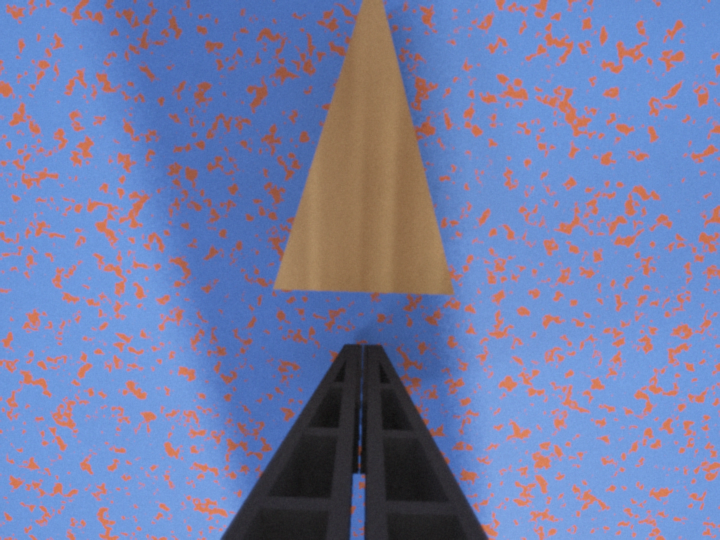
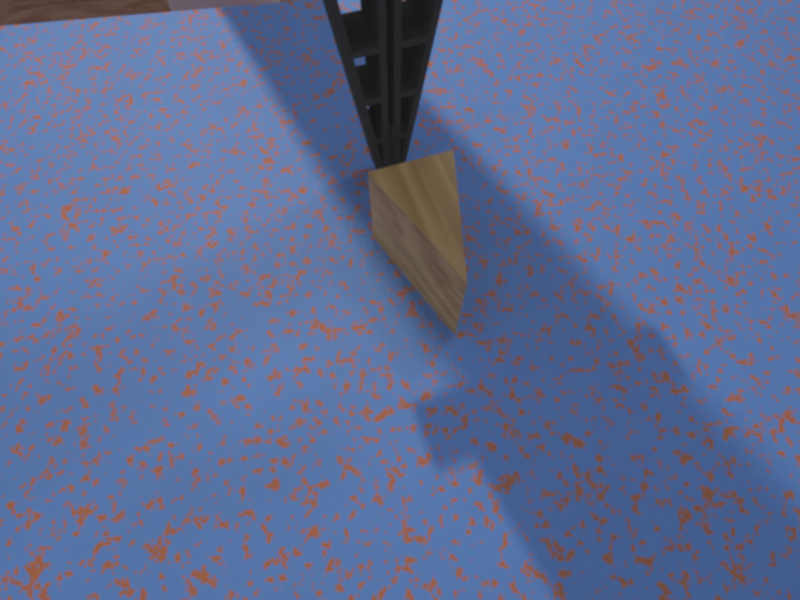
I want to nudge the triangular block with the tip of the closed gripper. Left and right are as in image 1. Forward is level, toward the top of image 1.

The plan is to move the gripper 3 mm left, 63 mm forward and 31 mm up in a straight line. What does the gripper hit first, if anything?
The triangular block
